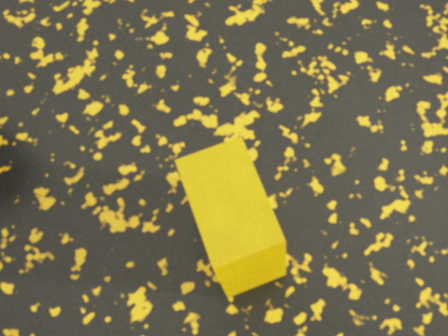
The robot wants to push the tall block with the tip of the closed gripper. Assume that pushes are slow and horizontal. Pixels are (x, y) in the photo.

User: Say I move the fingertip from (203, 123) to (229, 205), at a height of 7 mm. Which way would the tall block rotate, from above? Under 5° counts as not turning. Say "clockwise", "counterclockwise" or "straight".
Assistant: straight

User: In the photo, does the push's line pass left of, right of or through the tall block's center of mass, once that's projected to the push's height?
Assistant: Through it

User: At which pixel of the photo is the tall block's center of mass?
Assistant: (234, 221)

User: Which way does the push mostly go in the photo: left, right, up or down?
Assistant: down
